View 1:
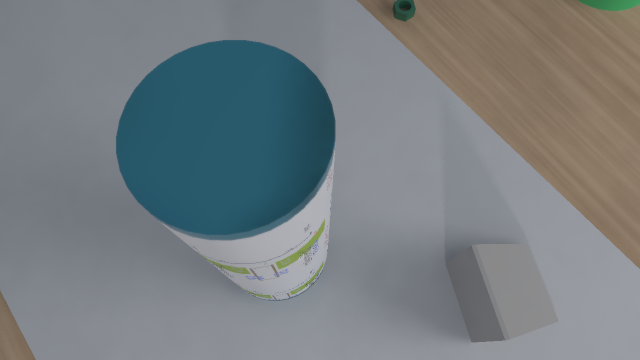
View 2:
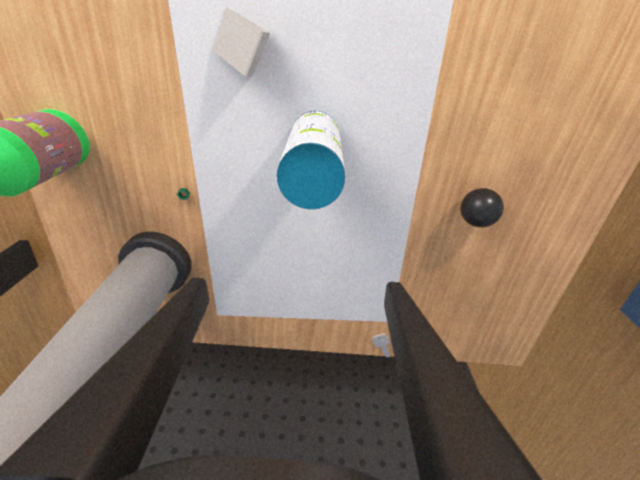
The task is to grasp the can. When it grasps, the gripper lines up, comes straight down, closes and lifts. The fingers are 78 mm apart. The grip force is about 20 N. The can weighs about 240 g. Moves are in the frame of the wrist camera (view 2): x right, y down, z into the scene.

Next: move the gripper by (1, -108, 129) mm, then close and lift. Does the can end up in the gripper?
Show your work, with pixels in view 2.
Open fingertips: (260, 134) and (356, 135)
Their height above the table: 101 mm
Way in: clear.
The fingers overlap it by 33 mm from their tips.
They meet a corner or a slope.
That's too steep for friction to hold.
Answer: No.
